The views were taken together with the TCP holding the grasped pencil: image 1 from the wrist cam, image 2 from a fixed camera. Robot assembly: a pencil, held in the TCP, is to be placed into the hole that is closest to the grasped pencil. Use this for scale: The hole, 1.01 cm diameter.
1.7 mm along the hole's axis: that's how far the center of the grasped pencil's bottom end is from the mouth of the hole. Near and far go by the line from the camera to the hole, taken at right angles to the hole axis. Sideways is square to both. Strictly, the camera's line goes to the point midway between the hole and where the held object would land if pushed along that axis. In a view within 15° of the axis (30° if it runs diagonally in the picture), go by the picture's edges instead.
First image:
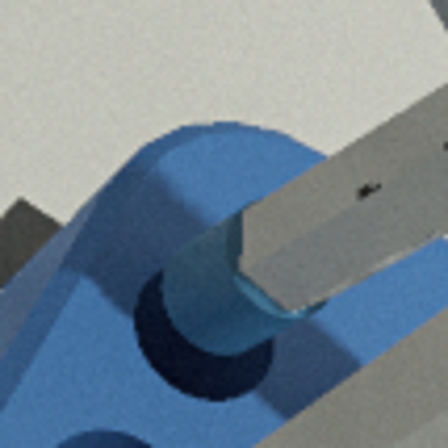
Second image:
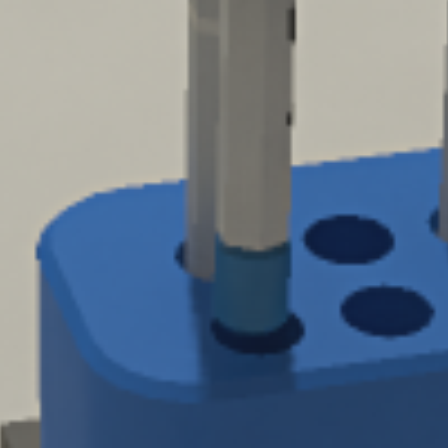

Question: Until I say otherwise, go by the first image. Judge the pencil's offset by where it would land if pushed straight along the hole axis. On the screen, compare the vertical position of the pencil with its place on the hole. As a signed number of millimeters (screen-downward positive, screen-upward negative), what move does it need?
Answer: +1.3 mm
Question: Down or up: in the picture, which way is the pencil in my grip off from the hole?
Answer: up
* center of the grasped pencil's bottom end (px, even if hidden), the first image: (210, 300)
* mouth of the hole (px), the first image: (205, 330)
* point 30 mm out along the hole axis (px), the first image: (431, 142)
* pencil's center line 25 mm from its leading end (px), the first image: (422, 176)
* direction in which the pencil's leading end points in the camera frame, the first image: [-0.67, 0.29, 0.69]
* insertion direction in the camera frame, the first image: [-0.61, 0.36, 0.71]
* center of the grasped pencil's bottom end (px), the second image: (251, 321)
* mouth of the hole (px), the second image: (257, 328)
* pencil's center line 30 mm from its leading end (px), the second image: (256, 60)
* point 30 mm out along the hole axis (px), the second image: (262, 82)
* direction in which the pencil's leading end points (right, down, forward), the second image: [-0.05, 0.79, 0.61]
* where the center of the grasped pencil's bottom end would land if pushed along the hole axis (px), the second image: (250, 335)
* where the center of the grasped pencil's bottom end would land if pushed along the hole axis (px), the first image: (199, 310)
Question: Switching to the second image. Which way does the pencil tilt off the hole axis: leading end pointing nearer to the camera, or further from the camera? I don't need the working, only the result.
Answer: nearer
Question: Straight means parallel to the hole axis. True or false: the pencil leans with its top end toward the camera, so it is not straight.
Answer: False
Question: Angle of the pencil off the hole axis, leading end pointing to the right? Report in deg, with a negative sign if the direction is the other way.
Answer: 0
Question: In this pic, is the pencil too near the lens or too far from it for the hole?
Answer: Too near
